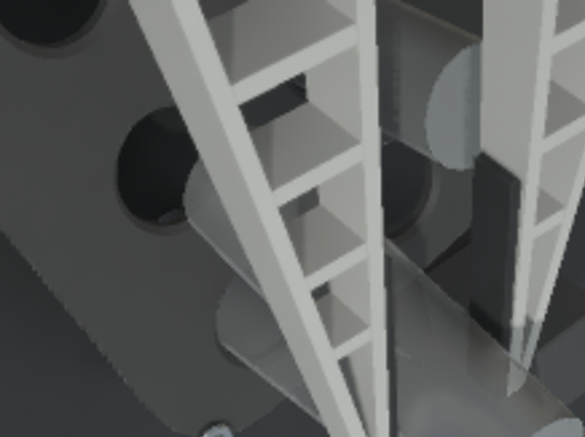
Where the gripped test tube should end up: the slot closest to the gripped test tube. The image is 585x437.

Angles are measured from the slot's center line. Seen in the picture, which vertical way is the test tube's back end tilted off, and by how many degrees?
Down, 9°
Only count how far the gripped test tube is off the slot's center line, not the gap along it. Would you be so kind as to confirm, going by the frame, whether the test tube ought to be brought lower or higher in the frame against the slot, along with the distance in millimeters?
Lower, 4 mm
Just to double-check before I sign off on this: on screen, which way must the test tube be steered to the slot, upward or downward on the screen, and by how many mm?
Downward, 4 mm
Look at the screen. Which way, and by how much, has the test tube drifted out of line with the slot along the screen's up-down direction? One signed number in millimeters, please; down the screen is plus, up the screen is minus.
-4 mm
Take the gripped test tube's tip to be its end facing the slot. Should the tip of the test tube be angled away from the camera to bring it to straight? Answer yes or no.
yes
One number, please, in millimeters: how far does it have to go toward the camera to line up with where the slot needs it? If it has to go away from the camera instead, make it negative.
-6 mm
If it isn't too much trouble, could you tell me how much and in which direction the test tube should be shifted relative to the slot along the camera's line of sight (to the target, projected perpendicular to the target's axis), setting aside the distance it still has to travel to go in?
6 mm away from the camera
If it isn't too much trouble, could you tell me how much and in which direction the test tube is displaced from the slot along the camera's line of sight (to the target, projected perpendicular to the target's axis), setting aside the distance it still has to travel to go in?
6 mm toward the camera
